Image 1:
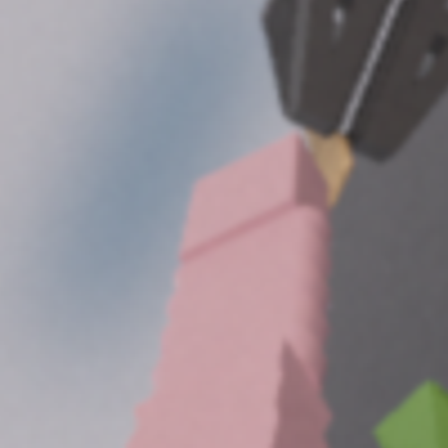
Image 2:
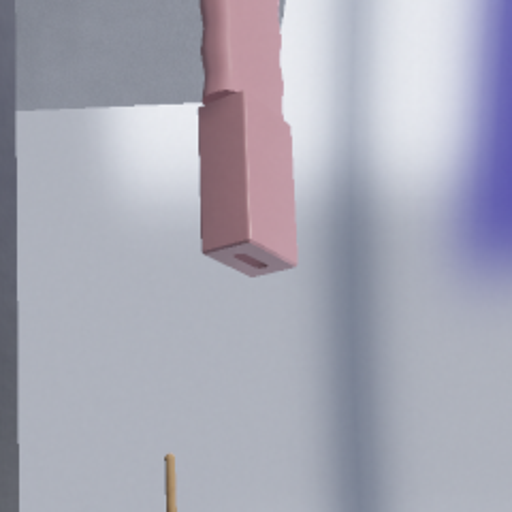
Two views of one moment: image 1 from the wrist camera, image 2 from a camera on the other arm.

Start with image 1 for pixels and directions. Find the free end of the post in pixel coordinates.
[339, 184]

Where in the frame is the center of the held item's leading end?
[262, 185]

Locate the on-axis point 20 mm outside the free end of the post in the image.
[353, 228]

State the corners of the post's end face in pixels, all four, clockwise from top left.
[346, 158], [356, 163], [332, 209], [322, 205]

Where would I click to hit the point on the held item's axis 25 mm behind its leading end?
[248, 287]

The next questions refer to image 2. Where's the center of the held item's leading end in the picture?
[250, 261]

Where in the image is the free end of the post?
[169, 453]

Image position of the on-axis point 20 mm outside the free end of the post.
[164, 287]

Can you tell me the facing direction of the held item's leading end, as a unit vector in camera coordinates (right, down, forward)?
[0.02, 0.98, -0.20]

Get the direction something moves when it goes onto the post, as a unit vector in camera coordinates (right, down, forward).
[0.03, 1.00, -0.05]

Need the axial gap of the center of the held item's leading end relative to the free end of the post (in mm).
22.7

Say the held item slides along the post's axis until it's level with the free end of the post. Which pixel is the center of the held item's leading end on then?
[257, 451]

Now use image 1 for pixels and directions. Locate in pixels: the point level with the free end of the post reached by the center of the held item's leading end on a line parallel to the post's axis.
[256, 139]

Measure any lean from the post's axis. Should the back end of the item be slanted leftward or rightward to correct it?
It should be slanted rightward.

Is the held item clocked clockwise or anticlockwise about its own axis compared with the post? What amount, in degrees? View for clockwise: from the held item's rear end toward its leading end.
36 degrees clockwise

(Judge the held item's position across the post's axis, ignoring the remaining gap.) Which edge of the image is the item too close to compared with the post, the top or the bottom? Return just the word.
top

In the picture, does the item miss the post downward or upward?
It misses upward in the picture.

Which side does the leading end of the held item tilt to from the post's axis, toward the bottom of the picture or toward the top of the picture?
Up

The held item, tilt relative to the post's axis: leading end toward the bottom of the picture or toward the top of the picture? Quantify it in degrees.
8 degrees up
